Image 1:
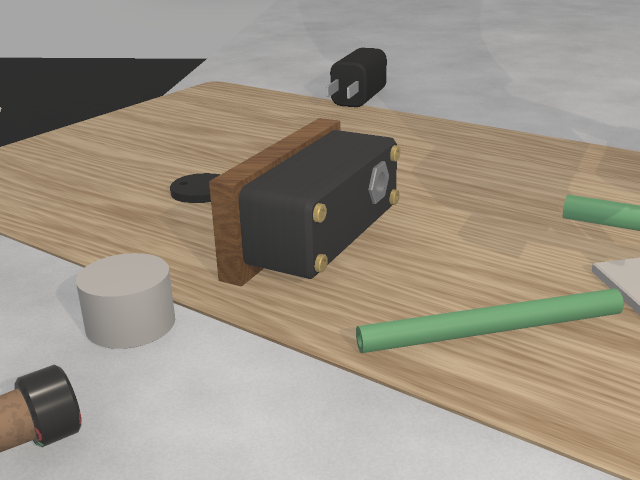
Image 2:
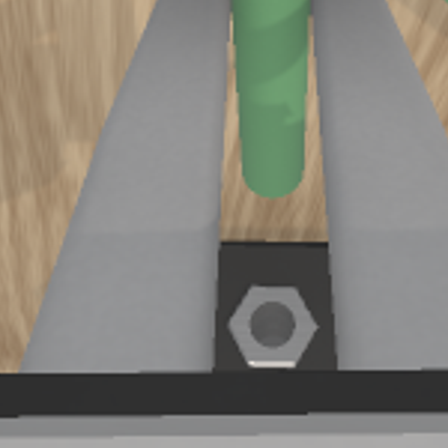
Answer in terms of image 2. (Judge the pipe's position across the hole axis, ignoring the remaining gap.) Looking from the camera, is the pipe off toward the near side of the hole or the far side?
Near side
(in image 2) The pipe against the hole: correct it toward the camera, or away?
away
